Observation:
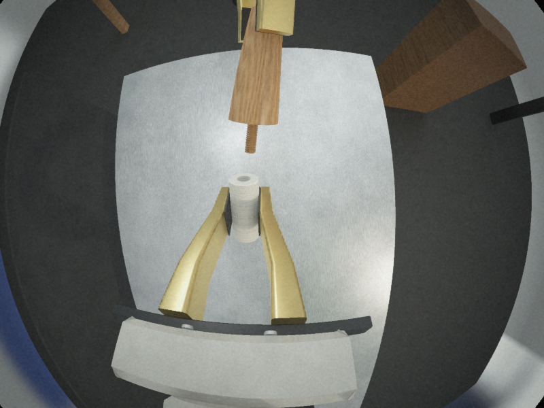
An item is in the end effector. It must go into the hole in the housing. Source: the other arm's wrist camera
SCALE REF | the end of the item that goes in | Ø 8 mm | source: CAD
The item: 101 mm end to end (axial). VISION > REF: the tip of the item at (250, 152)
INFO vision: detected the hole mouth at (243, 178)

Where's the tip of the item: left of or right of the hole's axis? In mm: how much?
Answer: right, 5 mm
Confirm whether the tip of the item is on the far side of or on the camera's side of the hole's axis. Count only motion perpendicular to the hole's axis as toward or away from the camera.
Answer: far side
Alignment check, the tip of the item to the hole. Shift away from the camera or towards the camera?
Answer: towards
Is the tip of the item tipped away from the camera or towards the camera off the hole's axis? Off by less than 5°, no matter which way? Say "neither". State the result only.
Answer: neither
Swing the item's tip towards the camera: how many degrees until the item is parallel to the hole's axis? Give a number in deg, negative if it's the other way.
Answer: 1
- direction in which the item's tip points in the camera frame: [-0.12, 0.85, 0.52]
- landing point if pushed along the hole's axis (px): (250, 166)
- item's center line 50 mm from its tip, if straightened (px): (249, 81)
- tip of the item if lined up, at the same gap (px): (243, 162)
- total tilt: 6°
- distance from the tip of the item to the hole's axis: 22 mm
